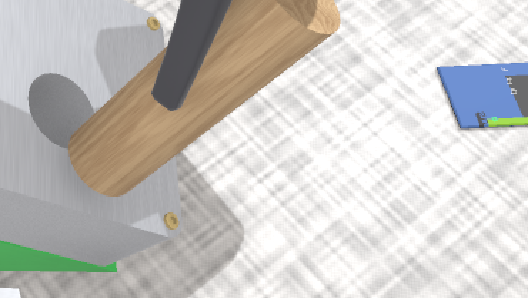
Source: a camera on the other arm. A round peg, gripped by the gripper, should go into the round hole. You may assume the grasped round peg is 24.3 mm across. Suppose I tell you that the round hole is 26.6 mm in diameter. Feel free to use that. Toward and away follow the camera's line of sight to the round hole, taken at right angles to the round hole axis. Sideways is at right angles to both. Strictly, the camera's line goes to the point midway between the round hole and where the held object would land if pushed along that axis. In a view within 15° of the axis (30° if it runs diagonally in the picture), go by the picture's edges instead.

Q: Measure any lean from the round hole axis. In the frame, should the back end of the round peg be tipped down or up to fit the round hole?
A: down
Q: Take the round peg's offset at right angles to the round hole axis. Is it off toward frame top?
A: No
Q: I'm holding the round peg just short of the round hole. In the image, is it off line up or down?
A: down
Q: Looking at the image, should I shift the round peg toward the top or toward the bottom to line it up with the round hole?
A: Shift it toward the top of the image.
